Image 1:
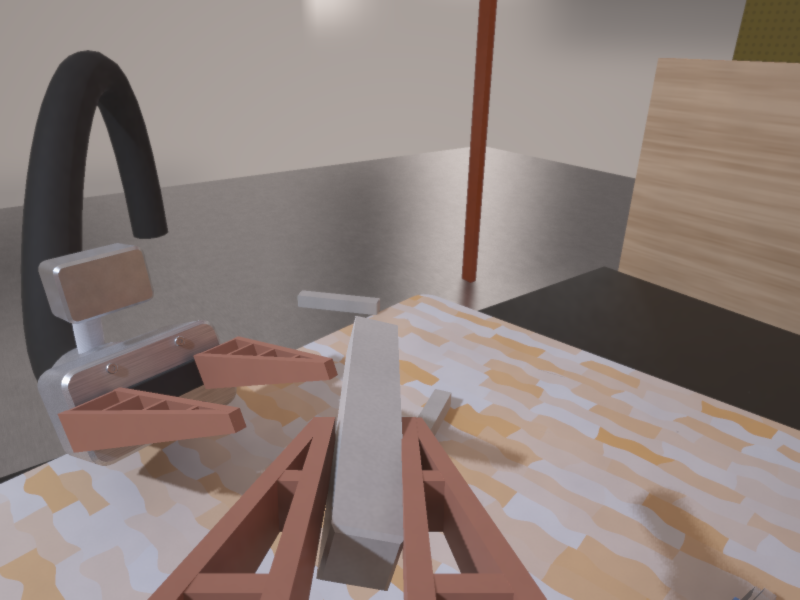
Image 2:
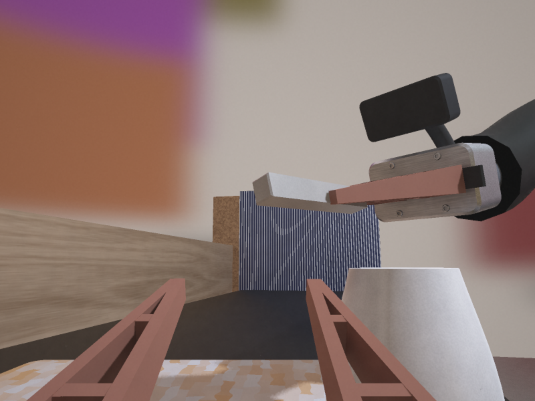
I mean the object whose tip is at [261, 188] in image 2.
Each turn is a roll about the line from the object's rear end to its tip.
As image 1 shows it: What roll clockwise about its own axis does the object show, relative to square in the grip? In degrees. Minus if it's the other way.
13.9
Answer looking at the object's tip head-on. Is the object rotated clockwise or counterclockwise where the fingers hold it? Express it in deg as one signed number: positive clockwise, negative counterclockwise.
-13.9
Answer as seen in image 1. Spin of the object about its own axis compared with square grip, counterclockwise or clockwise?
Clockwise
